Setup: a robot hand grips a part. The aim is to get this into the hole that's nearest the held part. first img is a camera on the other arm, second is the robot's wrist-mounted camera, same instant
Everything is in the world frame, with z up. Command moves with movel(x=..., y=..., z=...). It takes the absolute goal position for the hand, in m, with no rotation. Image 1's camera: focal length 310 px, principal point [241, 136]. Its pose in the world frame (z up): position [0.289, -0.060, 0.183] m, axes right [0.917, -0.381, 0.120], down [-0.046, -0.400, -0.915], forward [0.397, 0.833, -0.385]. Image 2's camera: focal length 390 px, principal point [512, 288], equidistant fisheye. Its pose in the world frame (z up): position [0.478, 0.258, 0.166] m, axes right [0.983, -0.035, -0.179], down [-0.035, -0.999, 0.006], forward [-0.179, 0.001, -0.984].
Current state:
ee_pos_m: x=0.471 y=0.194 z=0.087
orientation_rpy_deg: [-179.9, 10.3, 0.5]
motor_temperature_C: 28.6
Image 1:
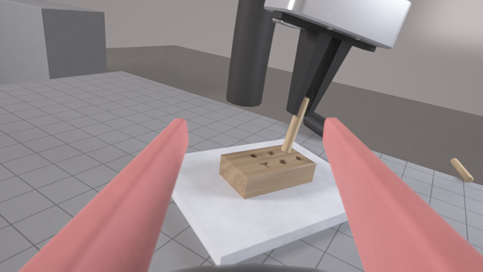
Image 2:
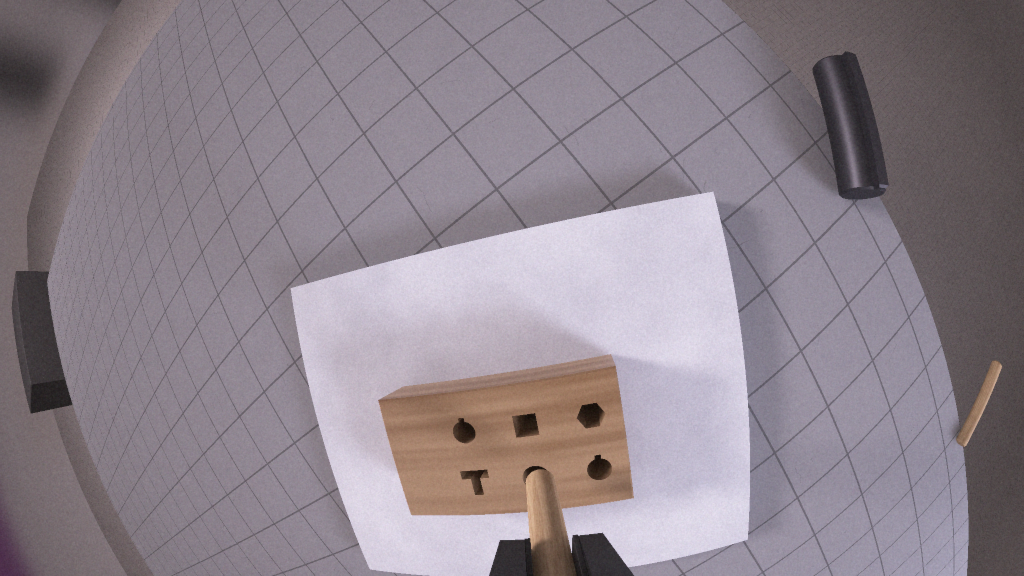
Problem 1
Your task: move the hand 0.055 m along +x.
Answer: movel(x=0.526, y=0.194, z=0.087)
